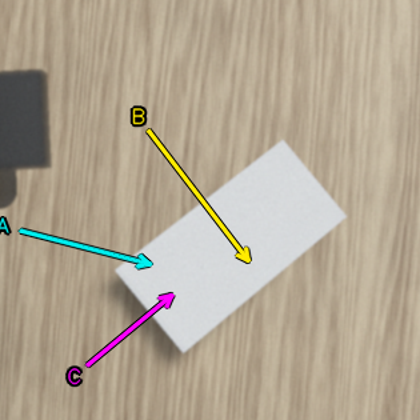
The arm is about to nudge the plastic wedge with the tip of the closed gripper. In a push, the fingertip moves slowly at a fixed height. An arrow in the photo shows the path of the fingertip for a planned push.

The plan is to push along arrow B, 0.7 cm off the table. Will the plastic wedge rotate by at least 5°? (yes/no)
yes

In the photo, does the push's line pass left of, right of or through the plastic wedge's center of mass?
Right of it

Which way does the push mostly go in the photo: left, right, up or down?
down

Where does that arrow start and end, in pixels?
From (148, 131) to (248, 260)
